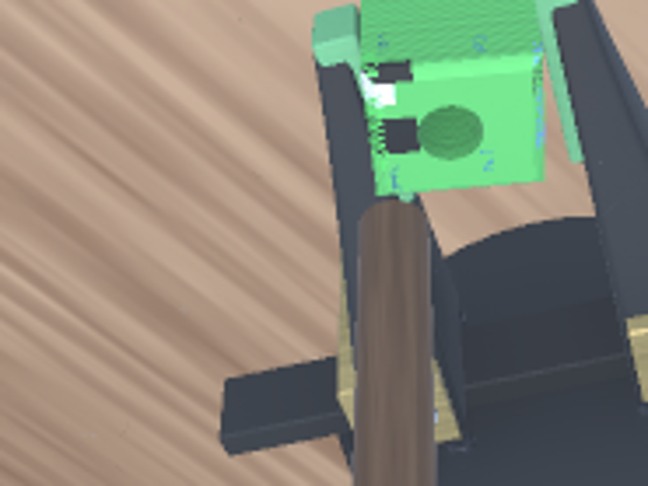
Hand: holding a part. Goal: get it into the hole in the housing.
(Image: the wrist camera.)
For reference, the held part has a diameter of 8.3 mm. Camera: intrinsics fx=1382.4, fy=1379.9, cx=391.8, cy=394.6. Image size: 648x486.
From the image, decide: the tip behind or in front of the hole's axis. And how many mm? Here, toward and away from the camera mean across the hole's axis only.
3.3 mm in front

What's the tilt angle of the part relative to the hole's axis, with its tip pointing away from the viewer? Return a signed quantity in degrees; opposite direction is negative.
0

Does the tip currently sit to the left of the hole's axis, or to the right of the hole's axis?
left
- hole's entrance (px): [450, 133]
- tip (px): [394, 227]
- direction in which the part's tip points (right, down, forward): [0.00, -0.74, 0.67]
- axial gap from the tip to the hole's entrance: 21.8 mm
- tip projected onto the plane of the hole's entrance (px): [391, 115]
